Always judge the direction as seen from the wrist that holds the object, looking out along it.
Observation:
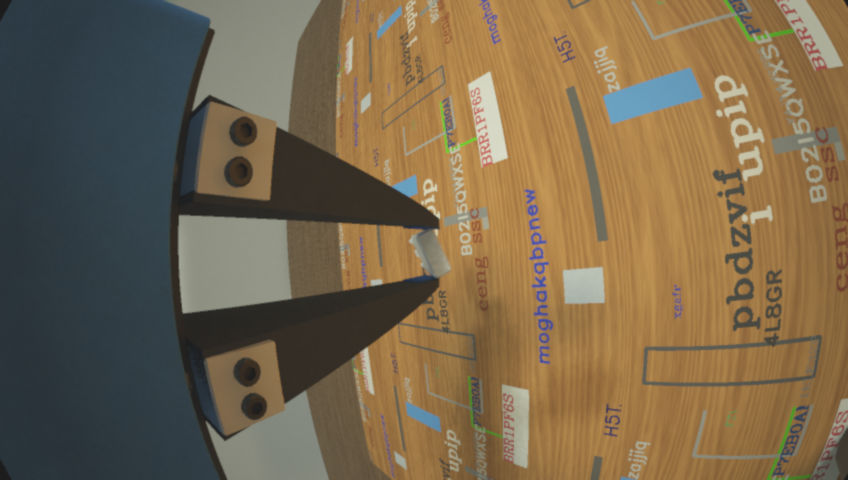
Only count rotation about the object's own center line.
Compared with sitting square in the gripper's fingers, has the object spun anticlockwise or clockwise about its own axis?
Anticlockwise
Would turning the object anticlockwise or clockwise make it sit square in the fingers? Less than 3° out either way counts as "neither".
Clockwise
